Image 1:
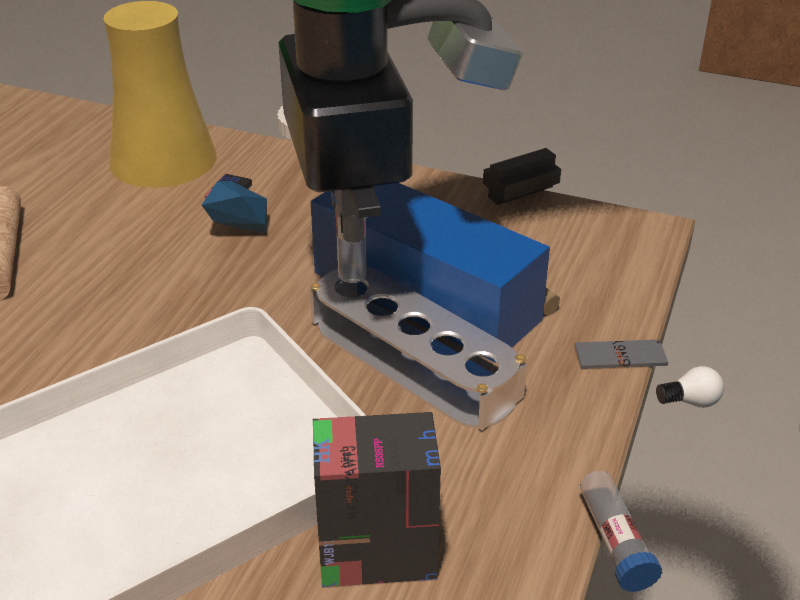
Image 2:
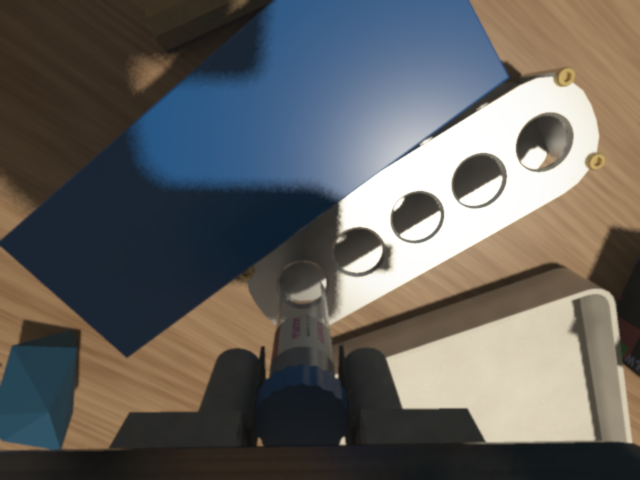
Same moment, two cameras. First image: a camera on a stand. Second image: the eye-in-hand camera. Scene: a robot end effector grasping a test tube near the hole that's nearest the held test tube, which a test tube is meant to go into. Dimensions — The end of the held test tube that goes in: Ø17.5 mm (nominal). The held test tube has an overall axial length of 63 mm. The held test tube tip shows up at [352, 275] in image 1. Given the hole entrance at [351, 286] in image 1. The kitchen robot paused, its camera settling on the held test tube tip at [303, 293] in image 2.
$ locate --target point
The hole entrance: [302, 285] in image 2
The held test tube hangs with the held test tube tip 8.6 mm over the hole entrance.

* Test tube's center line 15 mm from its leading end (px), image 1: [351, 255]
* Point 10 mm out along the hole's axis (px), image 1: [351, 273]
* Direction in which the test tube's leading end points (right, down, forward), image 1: [0.00, 0.79, 0.61]
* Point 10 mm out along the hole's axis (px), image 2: [302, 296]
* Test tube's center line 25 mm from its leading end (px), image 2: [302, 329]
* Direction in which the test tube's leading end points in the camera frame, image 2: [-0.04, -0.33, 0.94]
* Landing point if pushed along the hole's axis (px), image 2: [303, 283]
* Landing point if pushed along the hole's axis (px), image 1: [352, 286]

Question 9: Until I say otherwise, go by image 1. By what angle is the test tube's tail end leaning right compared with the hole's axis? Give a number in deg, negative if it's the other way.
0

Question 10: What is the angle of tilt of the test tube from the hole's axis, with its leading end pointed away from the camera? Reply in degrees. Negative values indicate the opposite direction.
0
